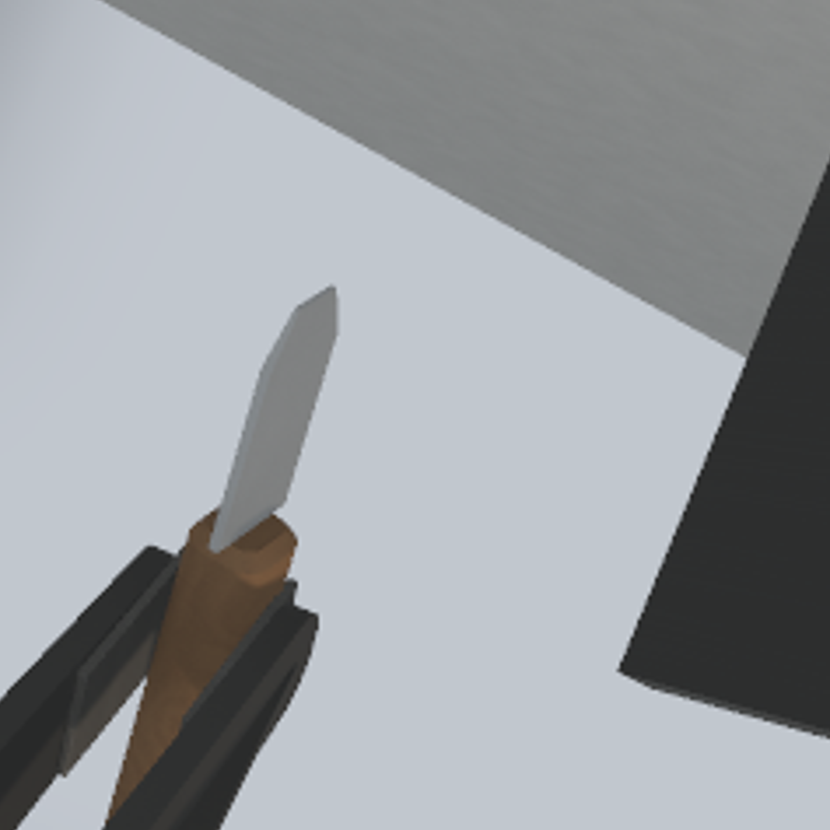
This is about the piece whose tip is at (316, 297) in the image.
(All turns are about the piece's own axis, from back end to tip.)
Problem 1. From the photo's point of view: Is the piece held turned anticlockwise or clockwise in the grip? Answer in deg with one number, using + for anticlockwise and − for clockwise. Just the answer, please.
-11
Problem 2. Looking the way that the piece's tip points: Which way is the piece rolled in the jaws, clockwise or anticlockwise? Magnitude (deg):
11° anticlockwise
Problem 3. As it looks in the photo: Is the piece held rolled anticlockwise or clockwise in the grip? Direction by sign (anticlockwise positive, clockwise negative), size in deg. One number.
-11
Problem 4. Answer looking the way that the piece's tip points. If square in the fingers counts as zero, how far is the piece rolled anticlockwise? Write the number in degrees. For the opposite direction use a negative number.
11
